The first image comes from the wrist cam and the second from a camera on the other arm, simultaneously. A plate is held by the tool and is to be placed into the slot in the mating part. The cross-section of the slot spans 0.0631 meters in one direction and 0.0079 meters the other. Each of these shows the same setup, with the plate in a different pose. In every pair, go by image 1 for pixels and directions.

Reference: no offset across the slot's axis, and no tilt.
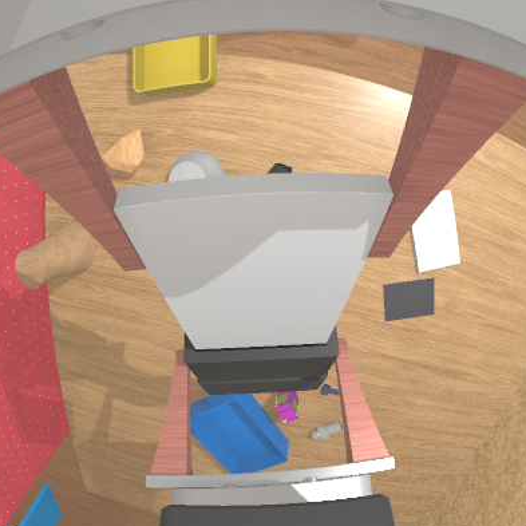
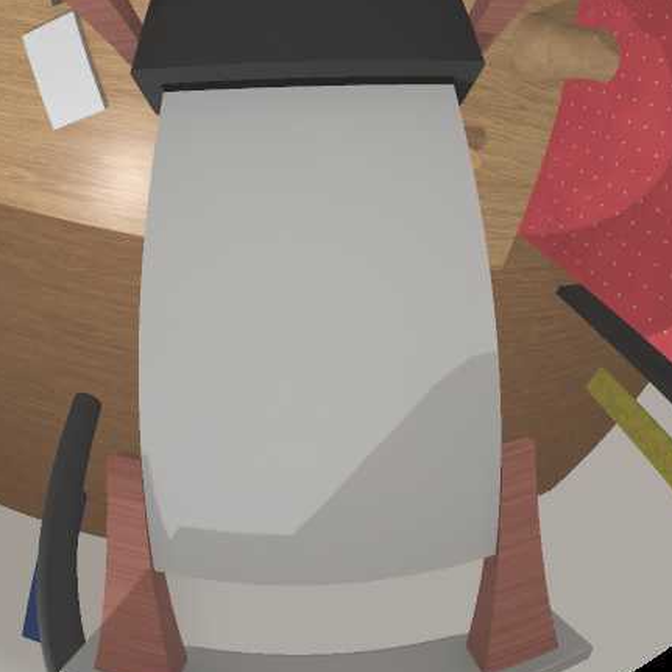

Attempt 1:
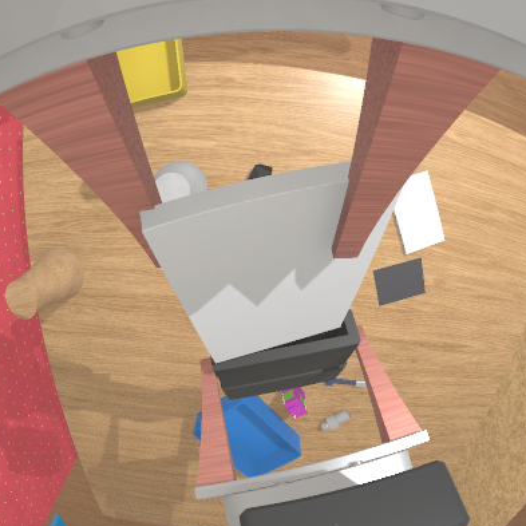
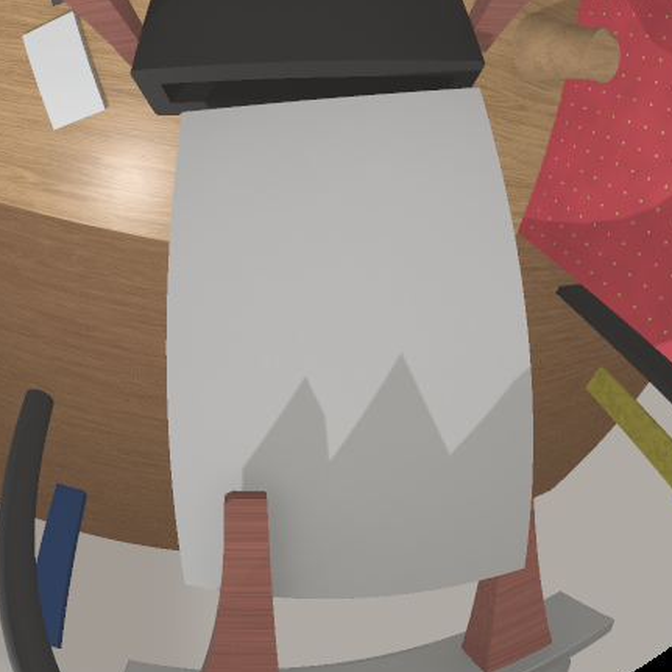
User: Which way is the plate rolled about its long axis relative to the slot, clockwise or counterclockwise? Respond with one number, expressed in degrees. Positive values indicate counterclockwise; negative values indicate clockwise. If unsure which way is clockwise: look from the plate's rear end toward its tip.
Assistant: 6

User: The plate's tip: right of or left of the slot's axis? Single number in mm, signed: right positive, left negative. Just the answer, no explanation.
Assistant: -4

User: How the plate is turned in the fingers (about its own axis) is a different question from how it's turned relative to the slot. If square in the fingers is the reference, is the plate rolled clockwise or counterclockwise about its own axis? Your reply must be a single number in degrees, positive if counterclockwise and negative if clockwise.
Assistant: 14

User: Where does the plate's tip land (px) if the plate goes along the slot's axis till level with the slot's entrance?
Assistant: (276, 342)

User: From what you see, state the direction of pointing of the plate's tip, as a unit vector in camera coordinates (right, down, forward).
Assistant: [0.05, 0.36, 0.93]

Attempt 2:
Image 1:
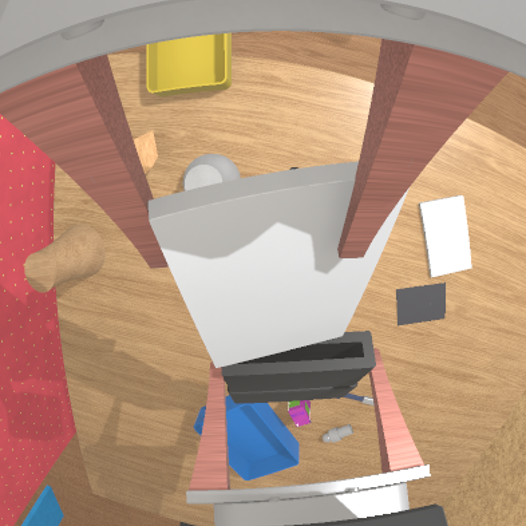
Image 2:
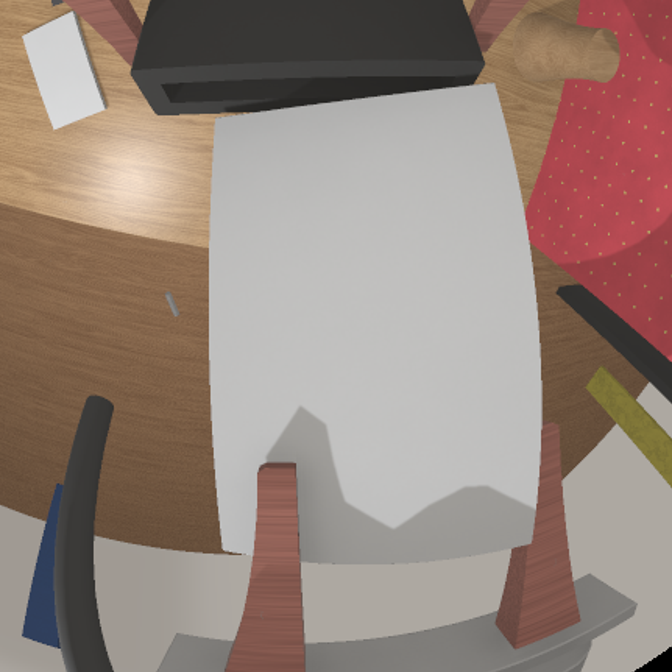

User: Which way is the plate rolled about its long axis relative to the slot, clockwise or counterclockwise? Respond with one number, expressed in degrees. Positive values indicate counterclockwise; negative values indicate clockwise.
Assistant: 12

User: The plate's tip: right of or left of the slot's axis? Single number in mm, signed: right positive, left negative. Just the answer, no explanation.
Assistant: -10

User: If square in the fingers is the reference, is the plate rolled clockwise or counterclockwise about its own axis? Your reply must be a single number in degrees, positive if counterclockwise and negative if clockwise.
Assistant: 12

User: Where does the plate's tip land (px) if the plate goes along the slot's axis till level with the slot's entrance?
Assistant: (278, 348)

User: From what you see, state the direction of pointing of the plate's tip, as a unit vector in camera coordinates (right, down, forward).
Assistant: [0.04, 0.41, 0.91]
